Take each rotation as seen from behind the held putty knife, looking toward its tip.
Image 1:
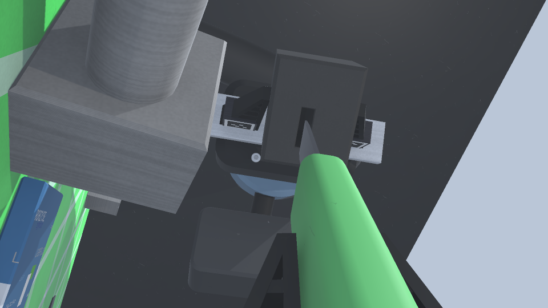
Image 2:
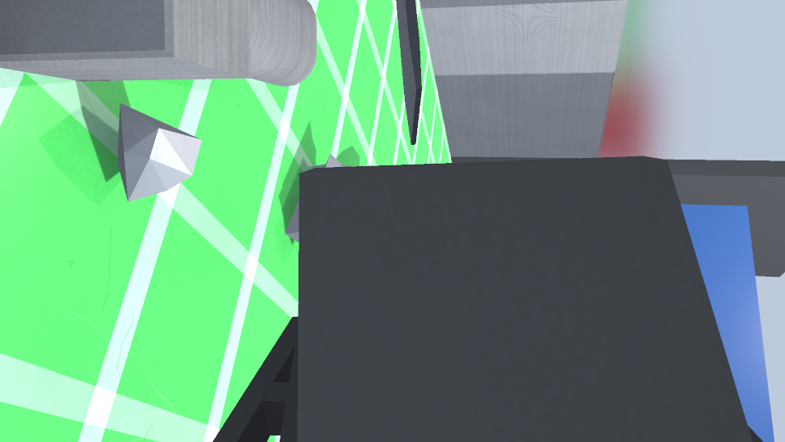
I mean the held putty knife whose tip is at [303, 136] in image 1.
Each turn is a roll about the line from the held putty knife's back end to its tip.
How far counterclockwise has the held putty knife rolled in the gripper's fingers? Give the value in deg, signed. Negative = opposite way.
-9
